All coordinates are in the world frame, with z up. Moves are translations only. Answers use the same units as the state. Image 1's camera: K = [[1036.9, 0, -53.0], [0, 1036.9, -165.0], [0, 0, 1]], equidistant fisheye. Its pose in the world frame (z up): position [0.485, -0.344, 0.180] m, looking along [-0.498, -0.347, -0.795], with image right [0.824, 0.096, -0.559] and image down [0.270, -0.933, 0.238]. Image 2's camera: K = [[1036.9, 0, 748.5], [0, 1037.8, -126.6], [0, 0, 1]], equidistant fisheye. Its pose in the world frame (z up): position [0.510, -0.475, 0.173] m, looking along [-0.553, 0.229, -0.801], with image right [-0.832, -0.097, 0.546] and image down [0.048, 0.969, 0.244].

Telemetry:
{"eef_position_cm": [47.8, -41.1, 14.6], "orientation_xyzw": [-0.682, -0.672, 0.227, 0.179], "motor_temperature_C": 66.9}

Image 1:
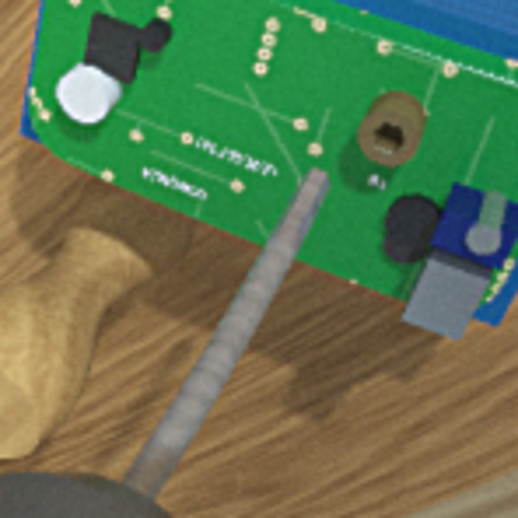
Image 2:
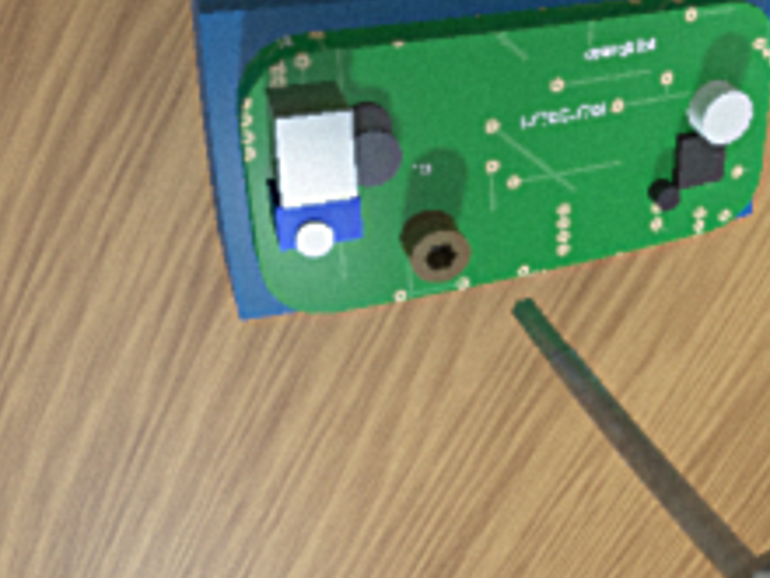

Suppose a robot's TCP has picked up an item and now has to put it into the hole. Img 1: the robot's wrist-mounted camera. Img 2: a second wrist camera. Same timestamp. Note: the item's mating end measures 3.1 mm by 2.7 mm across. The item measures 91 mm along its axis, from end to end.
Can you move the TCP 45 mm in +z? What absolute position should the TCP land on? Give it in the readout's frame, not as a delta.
[47.8, -41.1, 19.1]
